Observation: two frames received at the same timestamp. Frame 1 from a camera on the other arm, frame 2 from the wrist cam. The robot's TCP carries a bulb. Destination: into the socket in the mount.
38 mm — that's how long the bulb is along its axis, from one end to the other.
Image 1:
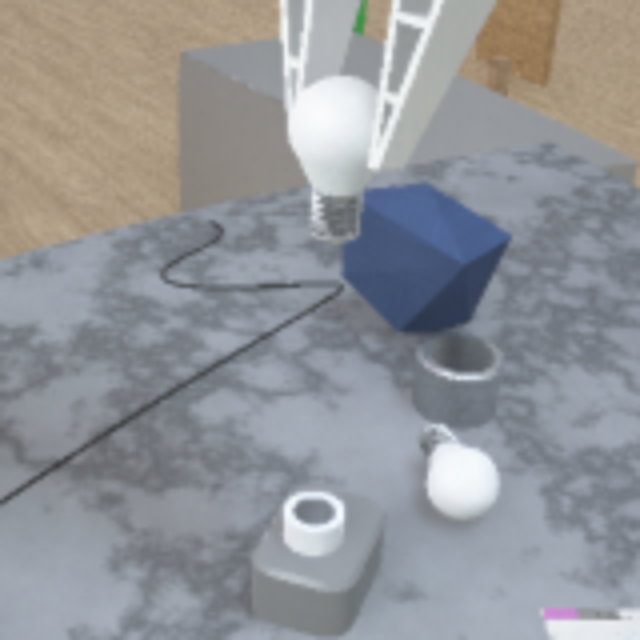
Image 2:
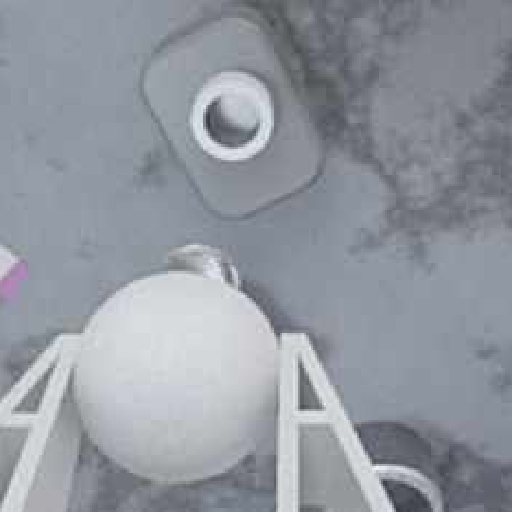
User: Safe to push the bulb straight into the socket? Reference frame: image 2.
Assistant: Yes. It's lined up and straight, so slide it straight in.
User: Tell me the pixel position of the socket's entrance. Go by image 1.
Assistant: (314, 511)
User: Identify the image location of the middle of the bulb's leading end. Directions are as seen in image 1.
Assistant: (334, 231)
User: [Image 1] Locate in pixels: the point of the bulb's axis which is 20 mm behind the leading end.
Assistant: (339, 153)
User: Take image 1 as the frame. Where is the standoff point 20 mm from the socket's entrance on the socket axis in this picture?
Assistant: (318, 455)
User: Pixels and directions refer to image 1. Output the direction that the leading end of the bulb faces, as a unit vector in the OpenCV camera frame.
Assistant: [-0.08, 0.73, 0.68]
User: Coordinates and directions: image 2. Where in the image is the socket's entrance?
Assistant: (231, 121)
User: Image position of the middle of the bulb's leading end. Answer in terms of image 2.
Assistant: (197, 283)
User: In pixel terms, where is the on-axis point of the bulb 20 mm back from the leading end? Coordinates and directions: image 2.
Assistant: (184, 350)
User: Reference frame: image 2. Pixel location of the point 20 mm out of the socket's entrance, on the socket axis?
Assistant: (226, 147)
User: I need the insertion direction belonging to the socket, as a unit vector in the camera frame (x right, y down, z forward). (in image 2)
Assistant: [-0.01, -0.36, 0.93]
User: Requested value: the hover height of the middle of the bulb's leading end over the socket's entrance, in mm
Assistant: 86.6 mm
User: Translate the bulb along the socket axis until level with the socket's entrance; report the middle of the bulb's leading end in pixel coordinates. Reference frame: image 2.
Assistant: (232, 121)
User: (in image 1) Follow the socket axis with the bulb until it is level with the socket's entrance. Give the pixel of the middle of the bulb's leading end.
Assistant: (314, 511)
